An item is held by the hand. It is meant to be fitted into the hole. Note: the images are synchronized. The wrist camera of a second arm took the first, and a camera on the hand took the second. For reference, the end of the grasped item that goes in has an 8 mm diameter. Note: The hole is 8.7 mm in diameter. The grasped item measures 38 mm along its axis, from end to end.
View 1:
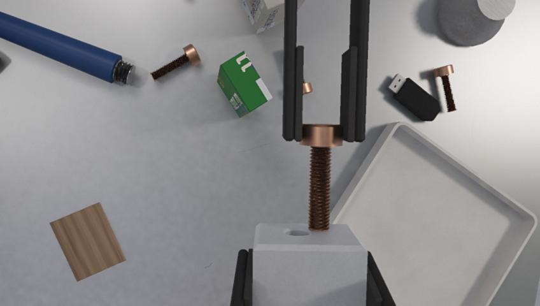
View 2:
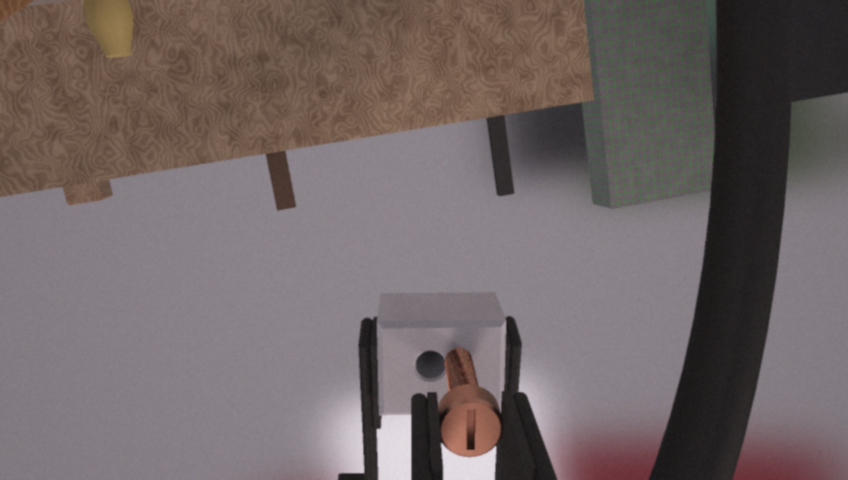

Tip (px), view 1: (318, 228)
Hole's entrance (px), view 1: (297, 231)
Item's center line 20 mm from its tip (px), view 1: (320, 174)
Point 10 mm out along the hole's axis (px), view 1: (297, 204)
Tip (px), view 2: (458, 359)
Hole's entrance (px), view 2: (430, 365)
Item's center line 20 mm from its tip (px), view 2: (464, 393)
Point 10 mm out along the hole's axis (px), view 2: (431, 381)
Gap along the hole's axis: 0.6 mm
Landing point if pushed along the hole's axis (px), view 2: (458, 358)
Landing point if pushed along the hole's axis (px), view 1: (318, 230)
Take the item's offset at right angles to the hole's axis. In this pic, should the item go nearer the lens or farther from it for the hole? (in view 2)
Farther
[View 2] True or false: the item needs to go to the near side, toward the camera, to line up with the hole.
False
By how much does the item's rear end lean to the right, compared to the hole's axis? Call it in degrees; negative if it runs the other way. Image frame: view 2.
0
